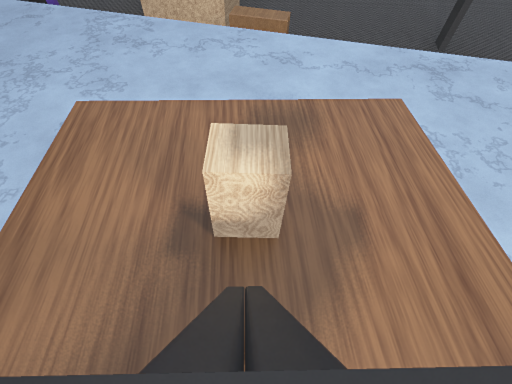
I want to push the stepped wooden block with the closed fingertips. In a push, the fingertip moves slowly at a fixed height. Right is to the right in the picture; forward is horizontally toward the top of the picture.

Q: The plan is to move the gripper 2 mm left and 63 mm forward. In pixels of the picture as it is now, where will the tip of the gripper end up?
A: (243, 173)

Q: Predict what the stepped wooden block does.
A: It slides along with almost no turn.

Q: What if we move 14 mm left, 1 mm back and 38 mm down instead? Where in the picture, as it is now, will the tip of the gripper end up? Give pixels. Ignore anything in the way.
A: (217, 315)

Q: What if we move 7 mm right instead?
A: (261, 290)

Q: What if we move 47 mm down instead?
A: (244, 318)
